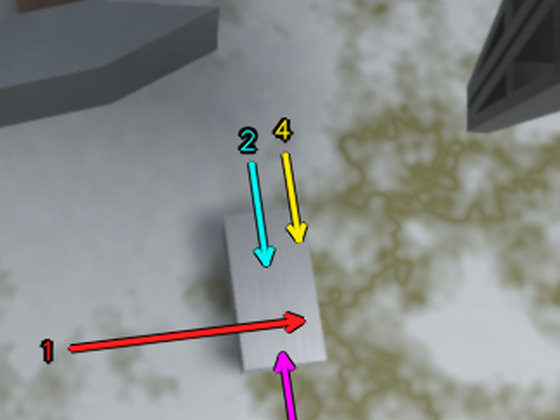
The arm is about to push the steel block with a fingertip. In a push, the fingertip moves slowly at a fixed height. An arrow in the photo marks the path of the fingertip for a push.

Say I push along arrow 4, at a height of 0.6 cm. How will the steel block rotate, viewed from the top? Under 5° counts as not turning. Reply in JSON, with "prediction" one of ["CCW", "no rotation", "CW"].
{"prediction": "CW"}
